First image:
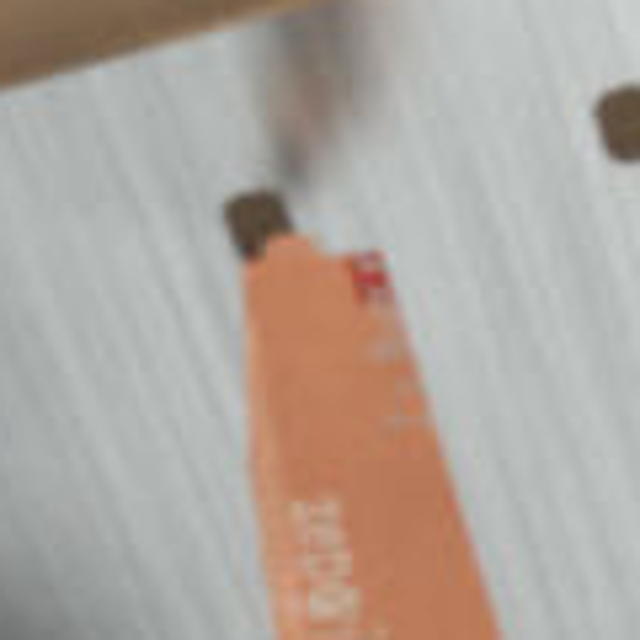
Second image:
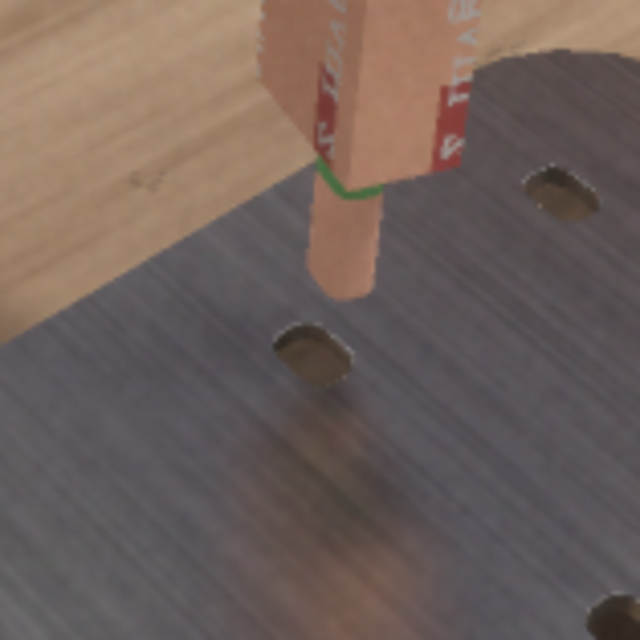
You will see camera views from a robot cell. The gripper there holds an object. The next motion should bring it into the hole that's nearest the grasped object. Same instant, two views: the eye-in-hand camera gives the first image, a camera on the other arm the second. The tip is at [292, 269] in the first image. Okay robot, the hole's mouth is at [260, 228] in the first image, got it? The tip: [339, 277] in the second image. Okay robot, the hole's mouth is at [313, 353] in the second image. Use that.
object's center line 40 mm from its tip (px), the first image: [359, 562]
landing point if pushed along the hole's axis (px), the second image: [336, 336]
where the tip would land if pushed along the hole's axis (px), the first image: [293, 217]
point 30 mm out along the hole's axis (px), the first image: [252, 472]
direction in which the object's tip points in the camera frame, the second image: [-0.09, 0.77, 0.63]
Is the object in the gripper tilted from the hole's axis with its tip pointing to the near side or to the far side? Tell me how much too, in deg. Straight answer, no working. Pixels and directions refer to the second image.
near side, 9°
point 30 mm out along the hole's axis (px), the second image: [325, 83]
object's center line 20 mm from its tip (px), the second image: [360, 69]
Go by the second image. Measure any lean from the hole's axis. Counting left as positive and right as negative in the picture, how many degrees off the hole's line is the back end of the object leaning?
-2°
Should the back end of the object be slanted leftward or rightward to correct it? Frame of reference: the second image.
It should be slanted leftward.
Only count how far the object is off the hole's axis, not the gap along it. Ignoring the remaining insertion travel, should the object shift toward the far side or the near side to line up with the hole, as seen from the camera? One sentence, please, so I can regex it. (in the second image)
It should shift toward the near side.
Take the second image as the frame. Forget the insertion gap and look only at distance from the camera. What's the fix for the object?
Move it toward the camera.
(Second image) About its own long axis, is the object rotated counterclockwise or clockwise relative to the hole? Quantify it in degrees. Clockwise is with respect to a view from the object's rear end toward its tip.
clockwise, 16°
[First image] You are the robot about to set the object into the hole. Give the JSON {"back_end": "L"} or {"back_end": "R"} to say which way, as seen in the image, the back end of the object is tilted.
{"back_end": "R"}
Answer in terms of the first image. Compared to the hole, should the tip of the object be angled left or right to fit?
Right.
